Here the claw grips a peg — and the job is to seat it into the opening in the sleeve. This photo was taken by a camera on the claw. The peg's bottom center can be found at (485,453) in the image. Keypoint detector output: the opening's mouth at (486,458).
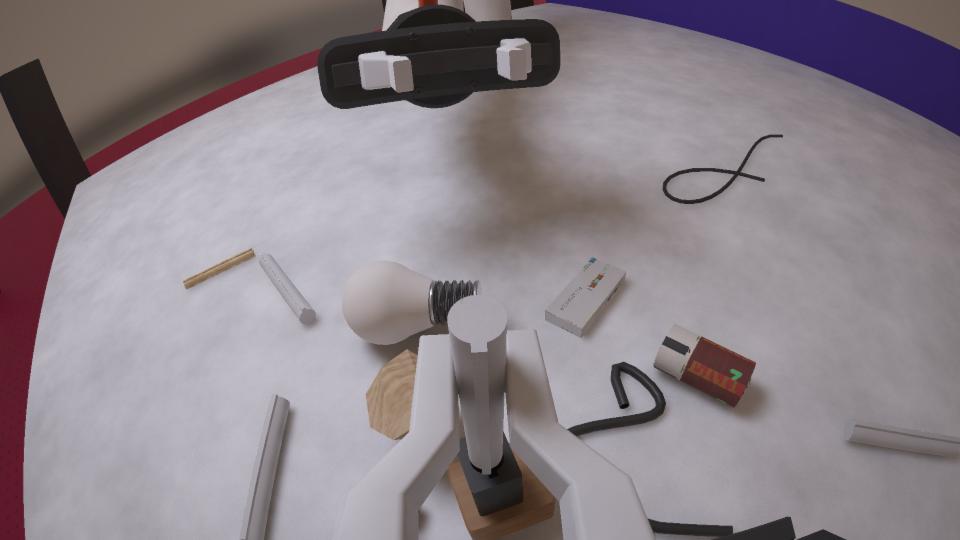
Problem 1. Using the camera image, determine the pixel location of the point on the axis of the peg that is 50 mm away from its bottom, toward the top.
(481,393)
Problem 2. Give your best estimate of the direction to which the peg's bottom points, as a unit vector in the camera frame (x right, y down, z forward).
[0.03, 0.66, 0.75]
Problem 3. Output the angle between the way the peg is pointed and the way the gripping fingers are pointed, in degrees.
90°
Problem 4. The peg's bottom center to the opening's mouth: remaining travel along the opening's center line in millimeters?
4.2 mm
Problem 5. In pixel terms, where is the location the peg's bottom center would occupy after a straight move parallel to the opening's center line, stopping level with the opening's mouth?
(486,458)
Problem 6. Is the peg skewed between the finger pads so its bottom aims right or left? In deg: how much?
0°
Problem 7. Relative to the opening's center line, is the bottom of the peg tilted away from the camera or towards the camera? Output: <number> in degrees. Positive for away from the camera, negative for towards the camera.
+7
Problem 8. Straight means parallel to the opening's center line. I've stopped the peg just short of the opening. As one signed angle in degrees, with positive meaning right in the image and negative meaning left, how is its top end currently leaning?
3°
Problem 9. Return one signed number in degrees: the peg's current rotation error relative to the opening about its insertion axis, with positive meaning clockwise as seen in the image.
16
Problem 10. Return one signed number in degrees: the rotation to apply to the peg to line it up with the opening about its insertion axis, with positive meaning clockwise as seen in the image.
-16
